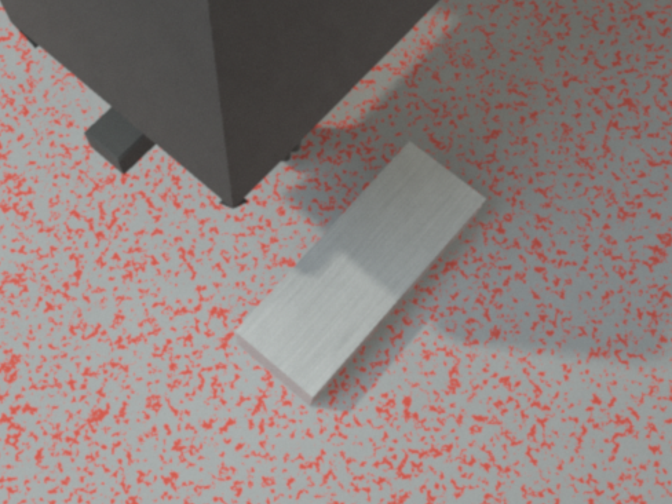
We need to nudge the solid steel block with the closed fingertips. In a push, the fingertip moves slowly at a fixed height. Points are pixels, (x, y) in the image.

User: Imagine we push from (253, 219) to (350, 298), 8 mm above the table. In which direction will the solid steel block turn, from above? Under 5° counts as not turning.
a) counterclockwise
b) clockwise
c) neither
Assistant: a
